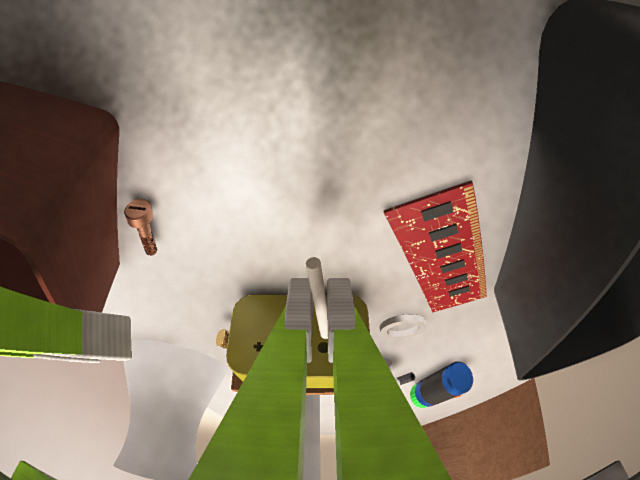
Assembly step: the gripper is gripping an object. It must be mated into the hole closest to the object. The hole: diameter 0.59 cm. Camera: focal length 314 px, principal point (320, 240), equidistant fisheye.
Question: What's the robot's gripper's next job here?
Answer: Swing the object's back end 4.1° right and 3.5° to the near side, pivoting on its tip. Shift the object 1 mm left and 5 mm to the far side. Then push it straight in.
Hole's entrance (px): (323, 347)
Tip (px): (325, 333)
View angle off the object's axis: 26.1°
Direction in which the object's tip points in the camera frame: [0.09, 0.68, 0.73]
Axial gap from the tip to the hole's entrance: 30 mm
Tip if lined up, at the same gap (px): (322, 321)
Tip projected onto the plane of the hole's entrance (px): (326, 358)
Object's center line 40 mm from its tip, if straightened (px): (325, 277)
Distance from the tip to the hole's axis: 6 mm
